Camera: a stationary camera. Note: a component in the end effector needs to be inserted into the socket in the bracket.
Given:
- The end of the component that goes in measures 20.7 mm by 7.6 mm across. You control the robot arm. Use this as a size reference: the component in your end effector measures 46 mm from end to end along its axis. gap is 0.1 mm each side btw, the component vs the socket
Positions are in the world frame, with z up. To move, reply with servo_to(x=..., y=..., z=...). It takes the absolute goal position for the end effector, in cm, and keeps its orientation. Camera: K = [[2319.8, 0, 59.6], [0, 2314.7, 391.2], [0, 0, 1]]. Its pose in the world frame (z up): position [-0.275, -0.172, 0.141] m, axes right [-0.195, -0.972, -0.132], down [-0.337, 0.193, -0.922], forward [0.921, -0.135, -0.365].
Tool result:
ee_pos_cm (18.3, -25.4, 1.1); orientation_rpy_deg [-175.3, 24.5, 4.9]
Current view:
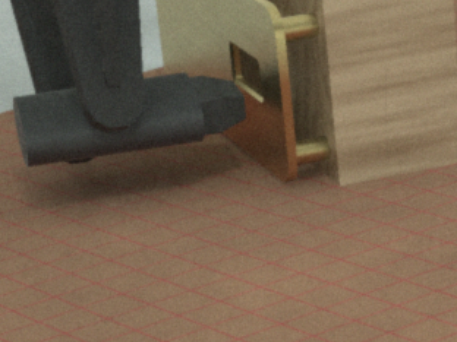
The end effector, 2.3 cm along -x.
servo_to(x=16.0, y=-25.4, z=1.1)
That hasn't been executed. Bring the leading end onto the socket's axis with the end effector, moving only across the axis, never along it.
servo_to(x=18.7, y=-25.4, z=1.6)
